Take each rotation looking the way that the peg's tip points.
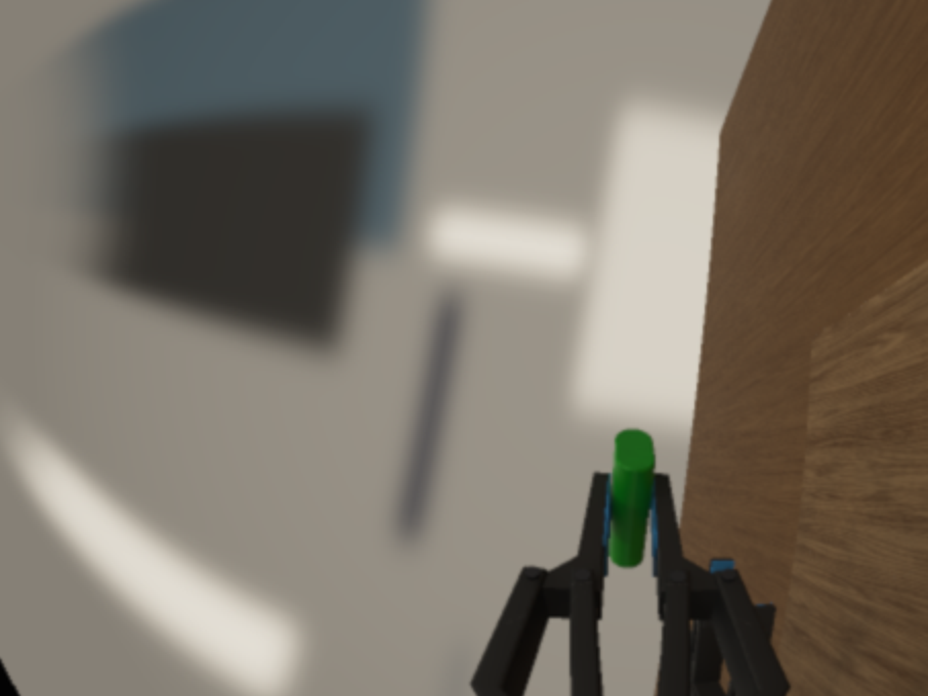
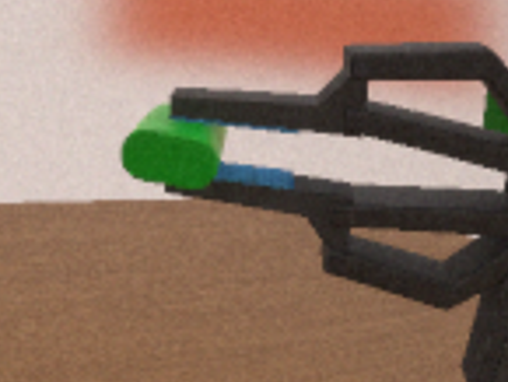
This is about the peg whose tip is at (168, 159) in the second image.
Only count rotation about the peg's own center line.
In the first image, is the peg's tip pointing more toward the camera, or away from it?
away
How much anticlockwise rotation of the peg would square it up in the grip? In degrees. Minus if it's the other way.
-3
